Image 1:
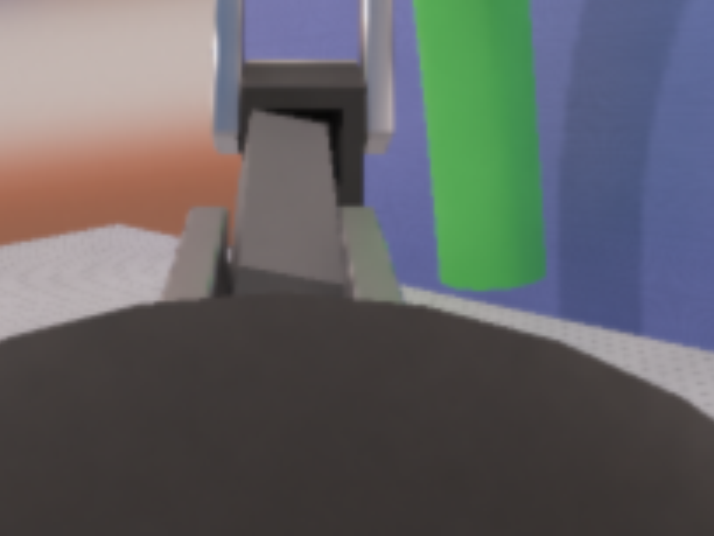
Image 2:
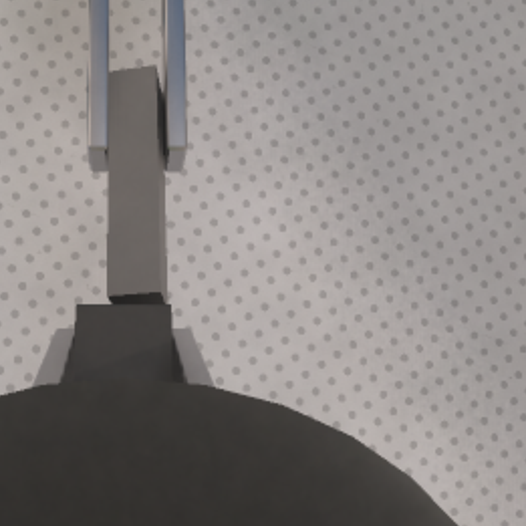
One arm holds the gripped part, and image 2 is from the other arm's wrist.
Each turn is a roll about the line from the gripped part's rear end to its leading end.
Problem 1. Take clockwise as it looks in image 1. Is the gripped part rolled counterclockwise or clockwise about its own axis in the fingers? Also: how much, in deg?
Clockwise, 11°
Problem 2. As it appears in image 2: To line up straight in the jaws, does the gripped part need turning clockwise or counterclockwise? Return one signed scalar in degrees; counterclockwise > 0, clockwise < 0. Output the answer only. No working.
-11
